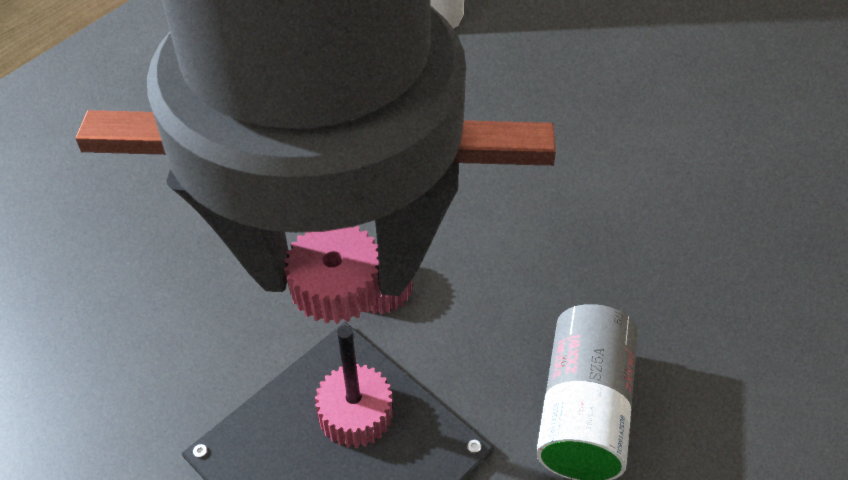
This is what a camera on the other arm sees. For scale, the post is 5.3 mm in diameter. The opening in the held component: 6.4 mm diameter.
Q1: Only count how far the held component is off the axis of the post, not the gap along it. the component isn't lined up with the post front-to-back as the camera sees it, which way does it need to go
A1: back, away from the camera

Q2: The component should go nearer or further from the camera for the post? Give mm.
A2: Further, 2.3 mm.
